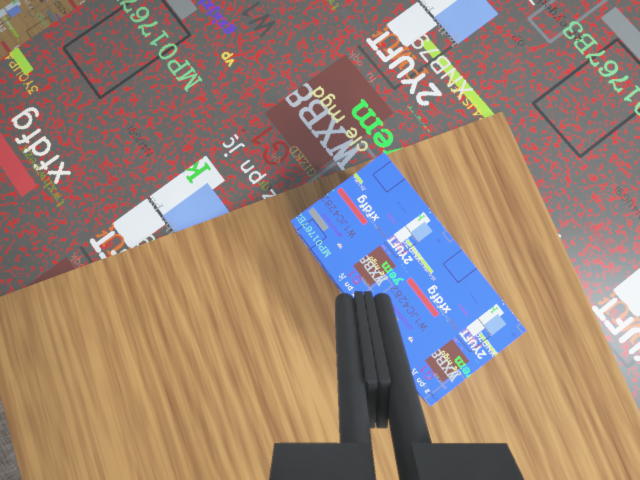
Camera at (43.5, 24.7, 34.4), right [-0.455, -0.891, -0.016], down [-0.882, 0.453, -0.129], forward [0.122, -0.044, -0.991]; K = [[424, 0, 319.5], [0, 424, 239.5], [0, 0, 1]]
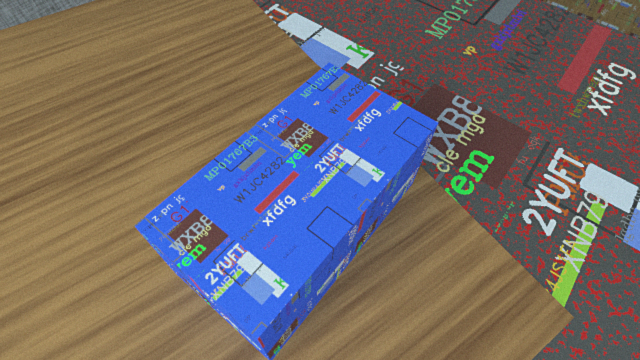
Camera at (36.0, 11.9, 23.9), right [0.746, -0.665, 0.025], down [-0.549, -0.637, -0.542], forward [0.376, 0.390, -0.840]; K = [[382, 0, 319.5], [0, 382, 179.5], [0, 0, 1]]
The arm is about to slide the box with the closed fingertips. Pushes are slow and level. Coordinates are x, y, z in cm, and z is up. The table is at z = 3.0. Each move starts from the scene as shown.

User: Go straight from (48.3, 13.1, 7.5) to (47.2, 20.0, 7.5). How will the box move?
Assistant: It slides, and turns counterclockwise by about 25° (seen from above).

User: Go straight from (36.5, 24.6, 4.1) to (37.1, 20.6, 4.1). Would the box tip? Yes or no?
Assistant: No

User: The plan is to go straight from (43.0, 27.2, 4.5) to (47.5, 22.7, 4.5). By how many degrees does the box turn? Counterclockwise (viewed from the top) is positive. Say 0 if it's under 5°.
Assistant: -18

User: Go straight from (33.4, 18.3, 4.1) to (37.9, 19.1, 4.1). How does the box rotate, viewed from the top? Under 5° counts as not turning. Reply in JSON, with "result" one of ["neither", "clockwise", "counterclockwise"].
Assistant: {"result": "neither"}

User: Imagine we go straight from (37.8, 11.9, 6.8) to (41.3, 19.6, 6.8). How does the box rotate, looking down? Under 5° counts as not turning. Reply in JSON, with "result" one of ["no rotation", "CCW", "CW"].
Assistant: {"result": "CW"}

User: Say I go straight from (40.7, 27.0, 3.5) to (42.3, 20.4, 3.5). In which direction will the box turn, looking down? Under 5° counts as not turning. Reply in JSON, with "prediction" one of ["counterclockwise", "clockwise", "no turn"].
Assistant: {"prediction": "no turn"}

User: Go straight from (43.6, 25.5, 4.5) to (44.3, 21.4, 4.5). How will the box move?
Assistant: It slides, and turns clockwise by about 15° (seen from above).

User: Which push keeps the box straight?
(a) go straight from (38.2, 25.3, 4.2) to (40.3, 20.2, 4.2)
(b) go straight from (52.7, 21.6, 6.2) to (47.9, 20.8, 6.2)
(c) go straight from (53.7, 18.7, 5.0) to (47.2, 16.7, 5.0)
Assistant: (b)

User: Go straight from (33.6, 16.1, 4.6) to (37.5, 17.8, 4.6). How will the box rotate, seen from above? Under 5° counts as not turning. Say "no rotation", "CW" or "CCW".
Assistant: no rotation

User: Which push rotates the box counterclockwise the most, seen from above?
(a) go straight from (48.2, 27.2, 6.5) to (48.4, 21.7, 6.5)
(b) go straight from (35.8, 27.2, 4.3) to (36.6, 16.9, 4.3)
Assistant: (b)
